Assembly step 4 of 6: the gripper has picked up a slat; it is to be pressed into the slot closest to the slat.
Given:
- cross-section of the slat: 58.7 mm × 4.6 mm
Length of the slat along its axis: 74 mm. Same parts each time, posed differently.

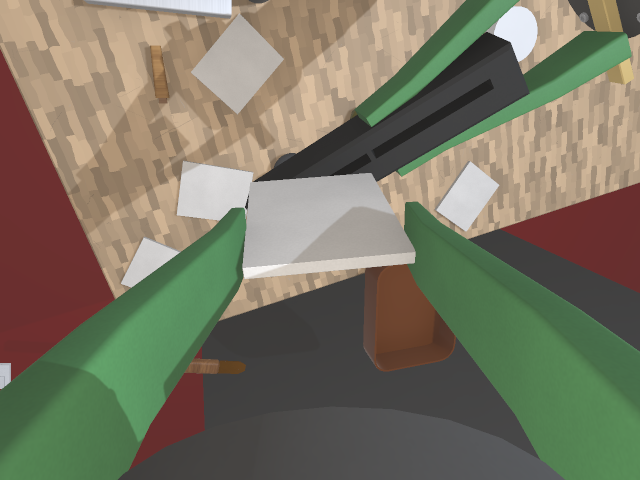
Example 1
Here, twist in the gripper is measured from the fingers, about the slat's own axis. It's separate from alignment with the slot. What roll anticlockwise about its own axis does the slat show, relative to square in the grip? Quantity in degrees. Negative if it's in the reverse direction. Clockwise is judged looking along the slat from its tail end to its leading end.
0
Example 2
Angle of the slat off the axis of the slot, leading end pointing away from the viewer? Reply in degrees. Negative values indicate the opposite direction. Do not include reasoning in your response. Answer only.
3
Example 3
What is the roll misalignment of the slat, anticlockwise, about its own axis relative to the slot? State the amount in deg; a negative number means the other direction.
-31
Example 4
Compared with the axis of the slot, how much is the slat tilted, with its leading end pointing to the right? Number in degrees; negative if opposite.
-5
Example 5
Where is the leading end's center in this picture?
[311, 181]
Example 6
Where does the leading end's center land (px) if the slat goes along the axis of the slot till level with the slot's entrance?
[311, 179]
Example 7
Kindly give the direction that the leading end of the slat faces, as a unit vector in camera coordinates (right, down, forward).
[-0.11, -0.50, 0.86]

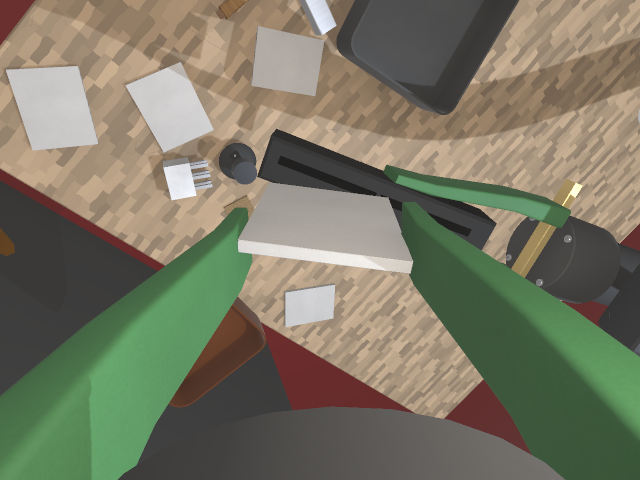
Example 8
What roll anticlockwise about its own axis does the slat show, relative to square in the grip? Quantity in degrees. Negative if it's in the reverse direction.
-9
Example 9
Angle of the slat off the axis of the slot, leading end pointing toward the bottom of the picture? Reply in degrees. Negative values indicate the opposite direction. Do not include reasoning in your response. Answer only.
-1
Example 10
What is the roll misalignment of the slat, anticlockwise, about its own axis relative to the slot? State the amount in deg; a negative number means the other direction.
14
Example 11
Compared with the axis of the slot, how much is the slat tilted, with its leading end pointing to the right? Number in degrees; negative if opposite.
2
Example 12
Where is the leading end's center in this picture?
[328, 194]
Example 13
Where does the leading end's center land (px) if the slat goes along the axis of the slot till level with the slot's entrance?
[327, 178]
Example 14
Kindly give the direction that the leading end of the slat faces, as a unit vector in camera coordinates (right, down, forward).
[0.03, -0.38, 0.92]
